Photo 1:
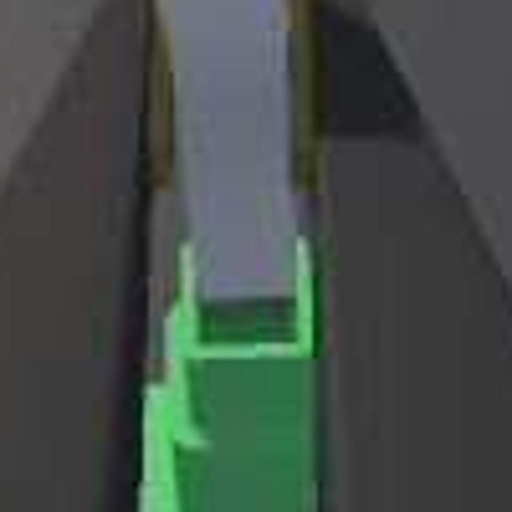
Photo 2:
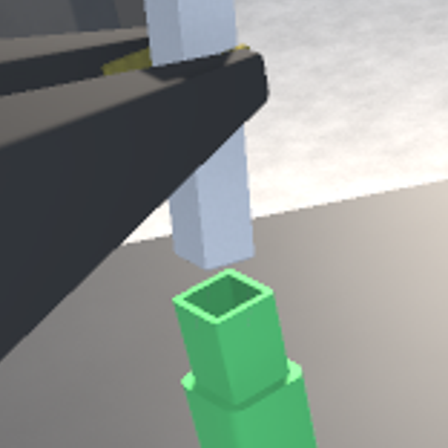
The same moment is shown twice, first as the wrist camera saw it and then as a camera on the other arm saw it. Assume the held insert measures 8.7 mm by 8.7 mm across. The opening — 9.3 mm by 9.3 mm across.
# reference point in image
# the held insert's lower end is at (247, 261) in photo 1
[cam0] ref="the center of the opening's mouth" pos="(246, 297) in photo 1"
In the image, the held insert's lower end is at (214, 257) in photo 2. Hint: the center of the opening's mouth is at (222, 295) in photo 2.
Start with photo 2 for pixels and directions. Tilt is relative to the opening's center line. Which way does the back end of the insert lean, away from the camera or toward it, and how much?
Away from the camera, 7 degrees.

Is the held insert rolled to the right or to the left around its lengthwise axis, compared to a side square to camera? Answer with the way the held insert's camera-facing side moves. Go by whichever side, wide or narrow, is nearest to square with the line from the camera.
Right

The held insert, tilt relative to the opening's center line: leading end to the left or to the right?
Left
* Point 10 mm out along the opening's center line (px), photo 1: (246, 242)
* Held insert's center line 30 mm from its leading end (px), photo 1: (229, 11)
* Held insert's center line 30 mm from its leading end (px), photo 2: (193, 41)
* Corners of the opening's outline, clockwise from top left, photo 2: (181, 298), (228, 273), (264, 292), (217, 318)
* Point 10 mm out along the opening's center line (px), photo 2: (208, 235)
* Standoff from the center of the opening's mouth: 6.4 mm
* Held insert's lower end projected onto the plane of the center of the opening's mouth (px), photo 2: (223, 295)
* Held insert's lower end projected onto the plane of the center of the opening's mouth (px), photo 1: (247, 296)
